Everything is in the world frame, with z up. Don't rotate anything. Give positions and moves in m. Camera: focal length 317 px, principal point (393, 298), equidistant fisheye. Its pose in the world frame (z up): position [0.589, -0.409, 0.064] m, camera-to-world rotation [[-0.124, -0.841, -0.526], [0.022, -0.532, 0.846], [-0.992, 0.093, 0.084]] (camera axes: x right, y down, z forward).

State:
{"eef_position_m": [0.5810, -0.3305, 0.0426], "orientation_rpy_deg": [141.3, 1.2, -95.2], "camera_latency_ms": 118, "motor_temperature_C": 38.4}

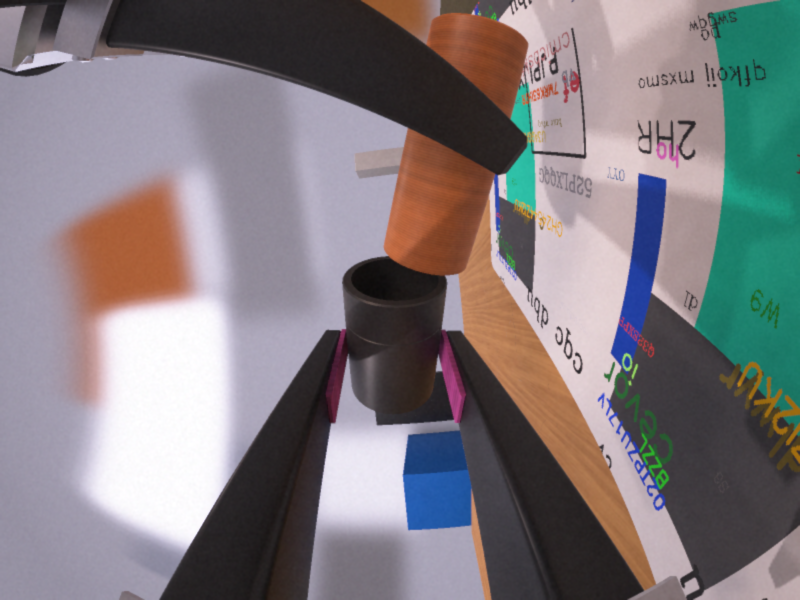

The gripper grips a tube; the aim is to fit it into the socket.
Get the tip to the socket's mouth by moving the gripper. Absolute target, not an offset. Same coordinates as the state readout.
[0.5752, -0.3312, 0.0517]
